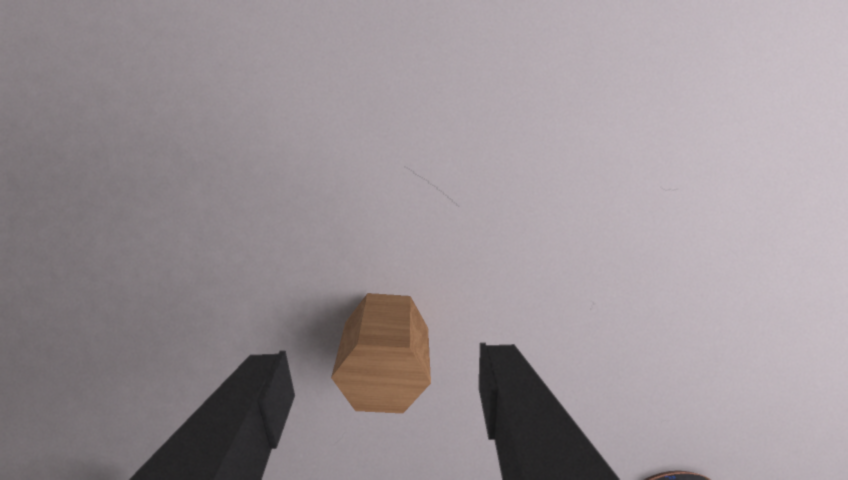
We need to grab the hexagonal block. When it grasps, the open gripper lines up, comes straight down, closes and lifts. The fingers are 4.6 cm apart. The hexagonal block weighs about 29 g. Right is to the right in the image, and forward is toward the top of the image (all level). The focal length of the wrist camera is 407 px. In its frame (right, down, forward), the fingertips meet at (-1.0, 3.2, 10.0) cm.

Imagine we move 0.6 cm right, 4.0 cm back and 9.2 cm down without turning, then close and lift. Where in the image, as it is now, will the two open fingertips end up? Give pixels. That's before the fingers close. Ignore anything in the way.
(366, 302) and (460, 298)

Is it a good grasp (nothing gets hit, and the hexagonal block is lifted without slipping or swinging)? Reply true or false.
false
